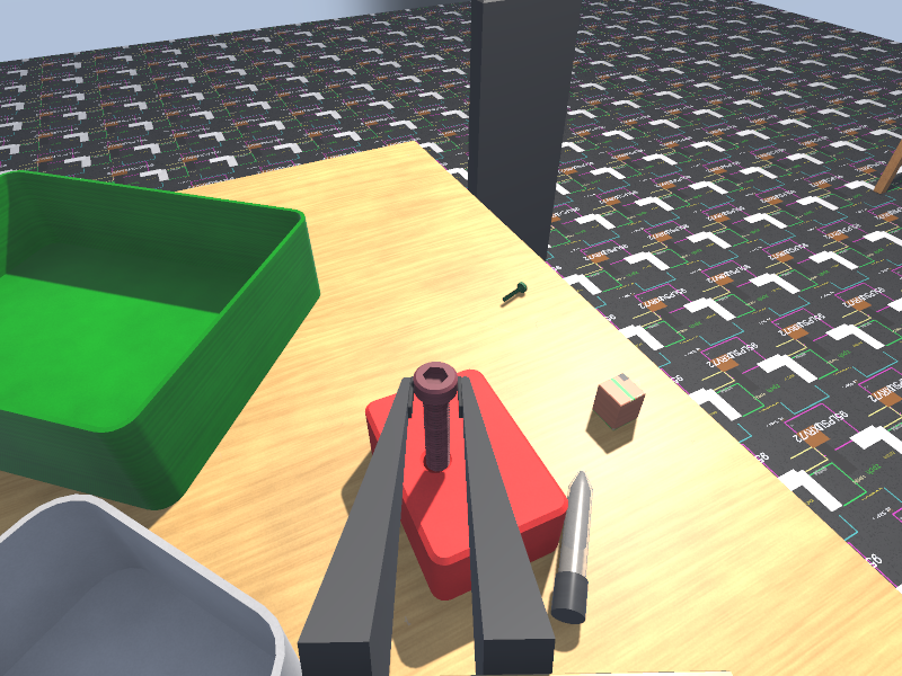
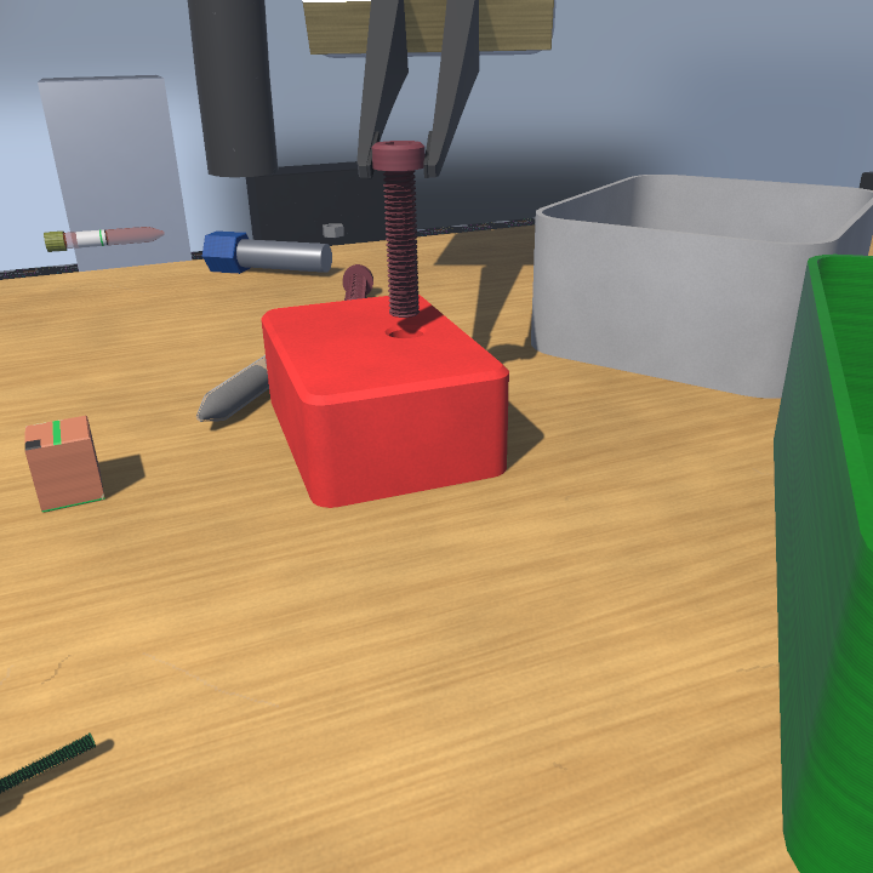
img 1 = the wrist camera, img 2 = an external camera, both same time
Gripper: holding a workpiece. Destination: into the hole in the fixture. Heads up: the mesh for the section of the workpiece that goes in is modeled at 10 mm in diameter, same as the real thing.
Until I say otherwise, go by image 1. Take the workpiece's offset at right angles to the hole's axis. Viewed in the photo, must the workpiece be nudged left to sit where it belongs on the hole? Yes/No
Yes
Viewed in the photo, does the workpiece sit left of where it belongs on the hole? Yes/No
No
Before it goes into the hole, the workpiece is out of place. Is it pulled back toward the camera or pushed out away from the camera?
Pulled back
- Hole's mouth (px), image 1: (436, 459)
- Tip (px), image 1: (438, 461)
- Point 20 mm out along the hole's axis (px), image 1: (435, 430)
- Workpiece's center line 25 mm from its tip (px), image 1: (436, 423)
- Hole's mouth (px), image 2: (406, 331)
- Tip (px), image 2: (404, 313)
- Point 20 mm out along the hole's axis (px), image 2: (403, 269)
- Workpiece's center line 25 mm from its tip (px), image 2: (401, 234)
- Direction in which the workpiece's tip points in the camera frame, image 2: [0.02, 0.90, 0.44]
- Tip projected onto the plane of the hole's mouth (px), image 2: (404, 327)
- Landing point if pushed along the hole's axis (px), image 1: (438, 468)
